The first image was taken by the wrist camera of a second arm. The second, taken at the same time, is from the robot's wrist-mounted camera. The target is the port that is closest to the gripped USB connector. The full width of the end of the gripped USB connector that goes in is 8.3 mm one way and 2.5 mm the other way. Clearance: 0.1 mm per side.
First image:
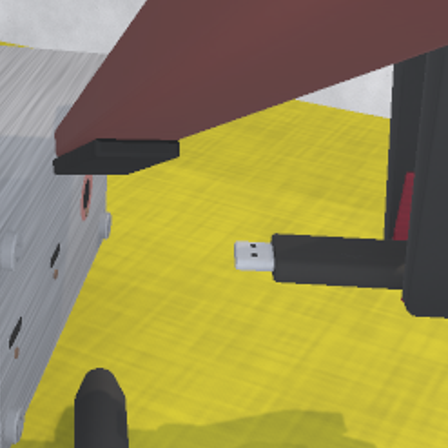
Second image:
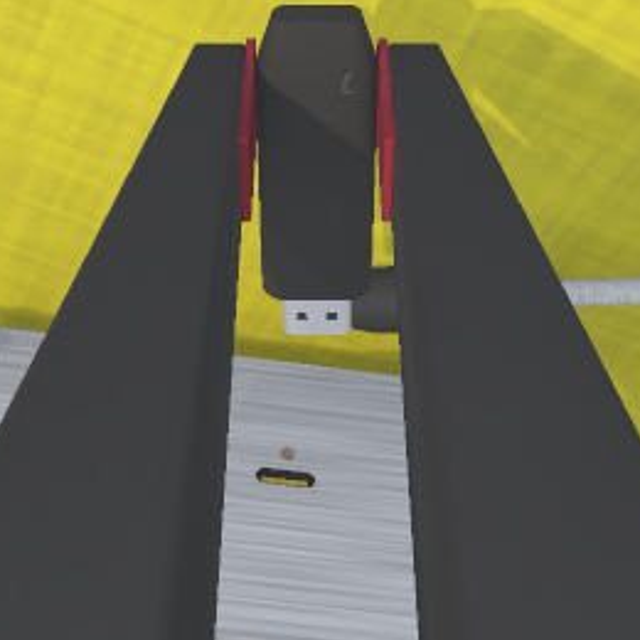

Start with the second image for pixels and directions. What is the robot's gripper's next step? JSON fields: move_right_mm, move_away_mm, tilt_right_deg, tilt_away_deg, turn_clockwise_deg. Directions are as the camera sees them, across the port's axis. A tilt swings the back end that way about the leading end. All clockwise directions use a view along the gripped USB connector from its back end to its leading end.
{"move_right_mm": -0.2, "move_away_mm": 4.6, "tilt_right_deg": 8, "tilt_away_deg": 1, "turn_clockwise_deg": 2}
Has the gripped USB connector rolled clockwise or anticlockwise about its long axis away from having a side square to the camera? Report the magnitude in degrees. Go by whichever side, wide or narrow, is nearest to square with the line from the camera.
0.0°
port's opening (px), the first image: [55, 255]
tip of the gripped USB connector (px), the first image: [235, 255]
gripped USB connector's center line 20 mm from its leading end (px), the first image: [343, 261]
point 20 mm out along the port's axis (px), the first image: [155, 268]
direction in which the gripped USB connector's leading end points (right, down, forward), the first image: [-0.99, -0.06, 0.09]
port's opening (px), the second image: [285, 477]
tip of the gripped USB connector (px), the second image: [316, 328]
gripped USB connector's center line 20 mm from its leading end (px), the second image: [316, 202]
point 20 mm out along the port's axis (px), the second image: [304, 381]
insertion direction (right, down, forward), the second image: [-0.14, 0.81, 0.57]
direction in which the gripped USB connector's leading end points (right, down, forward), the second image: [0.00, 0.82, 0.57]
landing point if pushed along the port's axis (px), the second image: [281, 504]
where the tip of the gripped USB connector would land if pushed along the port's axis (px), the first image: [55, 233]
